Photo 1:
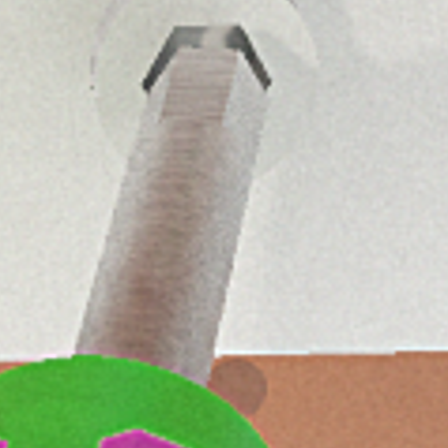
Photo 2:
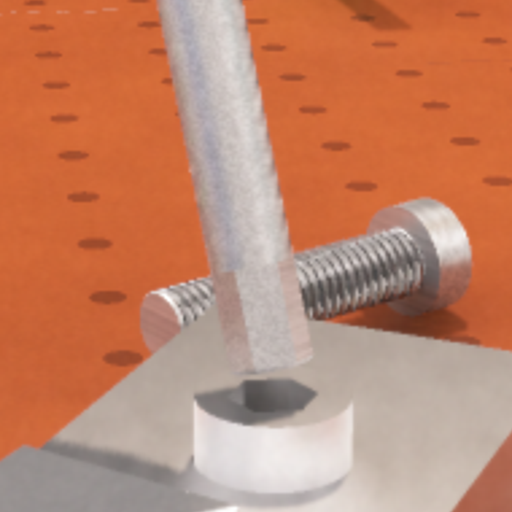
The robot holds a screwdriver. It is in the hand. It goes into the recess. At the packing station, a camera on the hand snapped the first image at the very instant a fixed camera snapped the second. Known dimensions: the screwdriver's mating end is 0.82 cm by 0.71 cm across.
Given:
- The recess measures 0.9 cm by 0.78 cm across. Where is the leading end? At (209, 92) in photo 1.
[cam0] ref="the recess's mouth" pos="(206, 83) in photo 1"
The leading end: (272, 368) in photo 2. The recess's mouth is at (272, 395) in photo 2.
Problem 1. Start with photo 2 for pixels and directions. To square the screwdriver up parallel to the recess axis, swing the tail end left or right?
right
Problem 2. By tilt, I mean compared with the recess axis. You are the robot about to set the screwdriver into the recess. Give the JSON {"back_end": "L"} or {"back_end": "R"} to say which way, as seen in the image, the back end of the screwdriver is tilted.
{"back_end": "L"}
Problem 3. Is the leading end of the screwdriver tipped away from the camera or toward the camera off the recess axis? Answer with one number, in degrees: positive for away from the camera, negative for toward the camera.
-17.5
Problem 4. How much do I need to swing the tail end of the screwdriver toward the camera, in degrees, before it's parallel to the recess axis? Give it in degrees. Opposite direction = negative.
17.5
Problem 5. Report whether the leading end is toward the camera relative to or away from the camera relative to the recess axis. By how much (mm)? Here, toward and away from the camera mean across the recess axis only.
0 mm
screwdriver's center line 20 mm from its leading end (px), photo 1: (168, 256)
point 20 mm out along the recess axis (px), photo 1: (232, 153)
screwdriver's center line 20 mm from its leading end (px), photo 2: (231, 163)
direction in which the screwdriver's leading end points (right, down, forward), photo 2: [0.19, 0.98, -0.08]
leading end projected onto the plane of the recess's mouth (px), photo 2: (272, 395)
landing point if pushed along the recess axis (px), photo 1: (206, 83)
